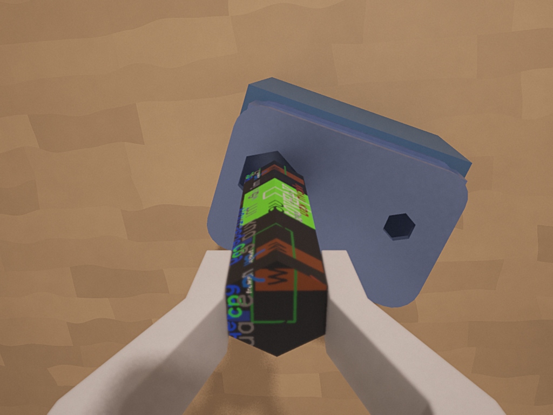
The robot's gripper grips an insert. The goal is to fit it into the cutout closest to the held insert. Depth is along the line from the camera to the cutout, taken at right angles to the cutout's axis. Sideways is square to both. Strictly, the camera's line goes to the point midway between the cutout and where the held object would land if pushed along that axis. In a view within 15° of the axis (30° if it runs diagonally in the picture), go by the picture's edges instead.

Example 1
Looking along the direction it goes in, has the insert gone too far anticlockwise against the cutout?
Yes

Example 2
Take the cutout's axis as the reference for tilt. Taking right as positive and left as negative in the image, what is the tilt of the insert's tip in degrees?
-9°

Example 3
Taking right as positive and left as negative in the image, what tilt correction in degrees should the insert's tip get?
9°

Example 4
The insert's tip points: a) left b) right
a

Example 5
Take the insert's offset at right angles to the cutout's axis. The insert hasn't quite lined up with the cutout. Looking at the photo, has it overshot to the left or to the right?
It has overshot to the right.
